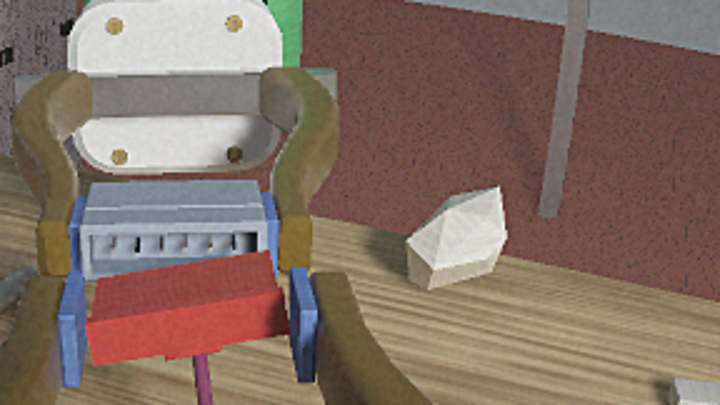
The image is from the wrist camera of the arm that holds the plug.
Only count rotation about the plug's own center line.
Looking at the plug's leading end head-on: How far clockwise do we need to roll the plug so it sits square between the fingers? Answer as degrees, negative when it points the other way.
-9.1
